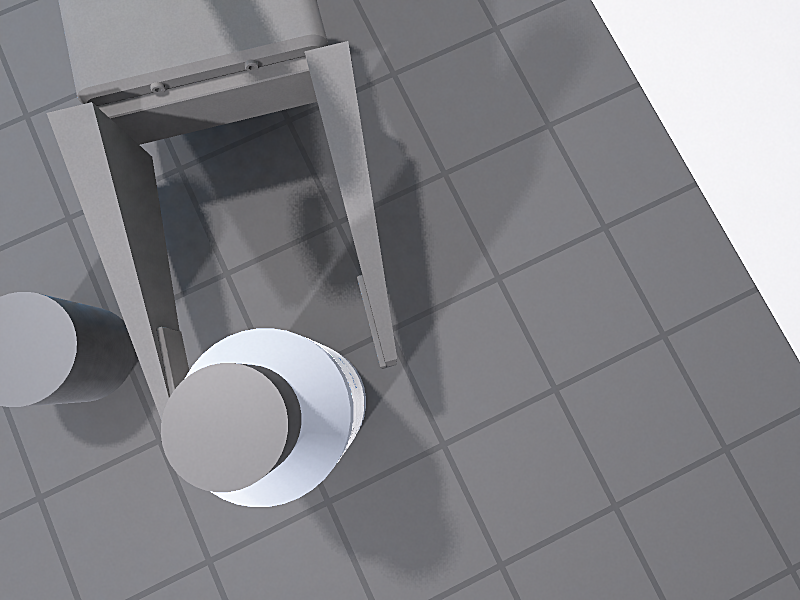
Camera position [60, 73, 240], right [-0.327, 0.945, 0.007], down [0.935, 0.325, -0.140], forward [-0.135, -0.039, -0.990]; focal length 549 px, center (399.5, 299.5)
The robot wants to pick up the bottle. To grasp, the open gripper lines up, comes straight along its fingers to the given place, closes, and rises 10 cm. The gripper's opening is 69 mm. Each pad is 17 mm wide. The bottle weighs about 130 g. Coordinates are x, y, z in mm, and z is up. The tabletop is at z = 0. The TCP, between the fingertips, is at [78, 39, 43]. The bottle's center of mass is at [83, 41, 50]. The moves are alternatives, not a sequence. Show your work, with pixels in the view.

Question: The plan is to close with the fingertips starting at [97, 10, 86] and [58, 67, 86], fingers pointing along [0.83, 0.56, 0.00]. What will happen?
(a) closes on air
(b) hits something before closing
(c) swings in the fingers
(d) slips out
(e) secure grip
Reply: Open fingertips: [134, 427] and [377, 363]
Their height above the table: 86 mm
Way in: clear.
The fingers overlap it by 19 mm from their tips.
Width at the pads: 47 mm
Once gripped, the pads press on it about 15° from head-on.
Weight: about 130 g
Center of mass: [285, 409]
The pads can hold that.
Answer: e

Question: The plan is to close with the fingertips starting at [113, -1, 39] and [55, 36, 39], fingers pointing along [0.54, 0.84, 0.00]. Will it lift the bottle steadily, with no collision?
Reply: Open fingertips: [149, 450] and [304, 331]
Their height above the table: 39 mm
Way in: a finger hits the plastic cylinder at [12, 294].
Answer: No.

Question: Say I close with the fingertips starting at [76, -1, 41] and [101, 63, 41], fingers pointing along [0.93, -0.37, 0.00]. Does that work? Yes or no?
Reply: Open fingertips: [188, 351] and [331, 479]
Their height above the table: 41 mm
Way in: clear.
The fingers overlap it by 34 mm from their tips.
Width at the pads: 49 mm
Once gripped, the pads press on it head-on.
Weight: about 130 g
Center of mass: [285, 409]
The pads can hold that.
Answer: Yes
